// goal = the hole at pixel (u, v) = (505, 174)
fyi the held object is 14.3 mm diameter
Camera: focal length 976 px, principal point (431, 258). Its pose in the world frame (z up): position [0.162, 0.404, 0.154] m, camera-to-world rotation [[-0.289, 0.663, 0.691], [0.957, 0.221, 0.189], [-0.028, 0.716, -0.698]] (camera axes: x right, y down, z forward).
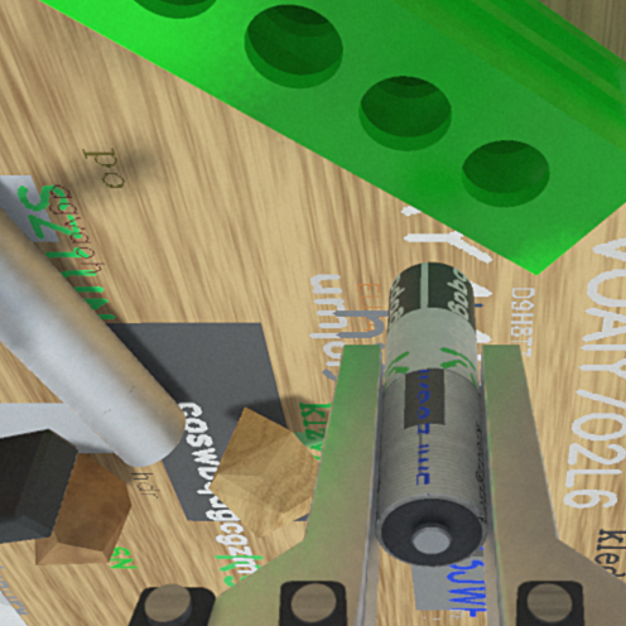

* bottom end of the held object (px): (431, 295)
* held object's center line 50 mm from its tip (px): (431, 534)
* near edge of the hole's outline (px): (506, 140)
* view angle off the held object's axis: 37°
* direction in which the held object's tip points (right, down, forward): [0.00, -0.57, 0.82]
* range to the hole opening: 16.4 cm
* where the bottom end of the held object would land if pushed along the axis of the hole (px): (433, 239)
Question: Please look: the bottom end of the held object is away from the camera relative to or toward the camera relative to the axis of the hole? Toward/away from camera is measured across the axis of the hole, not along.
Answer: away
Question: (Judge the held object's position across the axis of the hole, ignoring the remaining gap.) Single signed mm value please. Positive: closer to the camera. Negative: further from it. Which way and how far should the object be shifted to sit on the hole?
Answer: 15.1
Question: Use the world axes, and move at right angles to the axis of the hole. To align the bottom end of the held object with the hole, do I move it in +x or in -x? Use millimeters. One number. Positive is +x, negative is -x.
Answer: -18.2
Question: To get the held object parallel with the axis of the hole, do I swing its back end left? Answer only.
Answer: yes
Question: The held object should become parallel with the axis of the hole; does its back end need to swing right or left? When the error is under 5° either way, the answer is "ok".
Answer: ok
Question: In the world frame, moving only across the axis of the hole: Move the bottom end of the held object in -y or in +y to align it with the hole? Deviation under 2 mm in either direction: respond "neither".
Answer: +y
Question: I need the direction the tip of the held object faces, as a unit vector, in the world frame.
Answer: [0.19, 0.03, -0.98]
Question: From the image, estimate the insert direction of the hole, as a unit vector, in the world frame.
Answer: [0.00, 0.00, -1.00]
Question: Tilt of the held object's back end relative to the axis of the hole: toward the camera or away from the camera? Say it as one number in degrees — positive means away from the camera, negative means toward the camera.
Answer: -11
